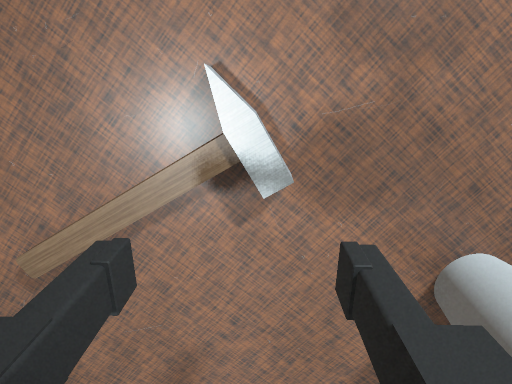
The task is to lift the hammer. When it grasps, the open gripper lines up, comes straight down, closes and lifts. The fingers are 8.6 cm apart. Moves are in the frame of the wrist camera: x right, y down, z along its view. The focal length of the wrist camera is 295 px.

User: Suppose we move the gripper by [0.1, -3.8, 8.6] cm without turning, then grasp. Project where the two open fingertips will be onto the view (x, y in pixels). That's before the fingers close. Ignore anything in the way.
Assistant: [185, 180] and [305, 182]

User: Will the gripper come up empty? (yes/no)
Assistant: yes

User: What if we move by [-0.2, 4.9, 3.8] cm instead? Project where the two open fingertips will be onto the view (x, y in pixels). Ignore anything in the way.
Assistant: [159, 335] and [315, 338]

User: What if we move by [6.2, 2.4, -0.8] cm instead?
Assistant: [280, 327] and [499, 332]
